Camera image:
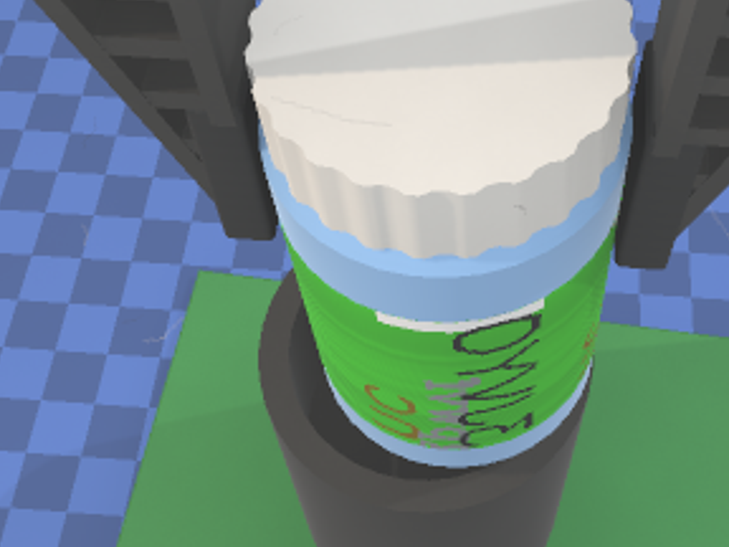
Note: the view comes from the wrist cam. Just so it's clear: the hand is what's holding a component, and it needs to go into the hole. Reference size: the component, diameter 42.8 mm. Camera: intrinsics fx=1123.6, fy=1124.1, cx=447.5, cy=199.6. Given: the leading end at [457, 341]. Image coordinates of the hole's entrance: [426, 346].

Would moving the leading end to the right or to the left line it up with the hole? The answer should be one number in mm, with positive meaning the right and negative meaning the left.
-5.1

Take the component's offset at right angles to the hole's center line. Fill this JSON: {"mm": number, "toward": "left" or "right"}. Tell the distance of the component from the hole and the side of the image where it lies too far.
{"mm": 5.1, "toward": "right"}

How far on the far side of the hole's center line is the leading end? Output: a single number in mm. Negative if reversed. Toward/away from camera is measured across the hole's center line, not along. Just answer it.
-0.6

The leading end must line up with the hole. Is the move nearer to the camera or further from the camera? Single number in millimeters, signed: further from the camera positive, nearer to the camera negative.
+0.6

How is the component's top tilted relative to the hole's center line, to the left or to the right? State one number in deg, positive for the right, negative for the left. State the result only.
-1.9

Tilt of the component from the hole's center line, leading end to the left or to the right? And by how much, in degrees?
Right, 1.9°
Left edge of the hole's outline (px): [289, 348]
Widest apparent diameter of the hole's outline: 274 px
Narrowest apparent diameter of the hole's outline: 249 px
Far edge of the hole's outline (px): [425, 229]
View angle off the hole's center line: 25.2°
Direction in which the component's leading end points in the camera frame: [0.03, 0.54, 0.84]
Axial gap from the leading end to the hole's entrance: 3.0 mm
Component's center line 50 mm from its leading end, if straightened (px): [460, 164]
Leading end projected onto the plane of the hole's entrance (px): [457, 349]
